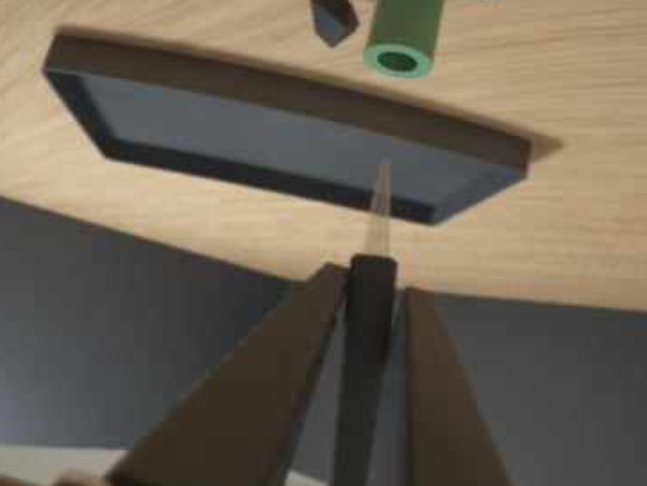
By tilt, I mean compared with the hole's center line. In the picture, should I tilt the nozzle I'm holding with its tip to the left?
No
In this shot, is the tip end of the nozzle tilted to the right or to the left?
It's tilted to the left.
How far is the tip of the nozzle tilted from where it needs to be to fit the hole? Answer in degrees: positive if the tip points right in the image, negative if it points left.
-4°
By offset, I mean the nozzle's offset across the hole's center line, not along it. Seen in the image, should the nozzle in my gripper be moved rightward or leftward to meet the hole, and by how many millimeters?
Leftward, 2 mm
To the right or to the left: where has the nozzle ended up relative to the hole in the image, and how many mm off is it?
To the right, 2 mm
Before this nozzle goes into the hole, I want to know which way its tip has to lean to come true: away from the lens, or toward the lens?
Away from the lens
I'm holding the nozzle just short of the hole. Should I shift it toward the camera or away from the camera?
I should shift it toward the camera.
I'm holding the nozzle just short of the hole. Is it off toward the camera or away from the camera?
It's off away from the camera.
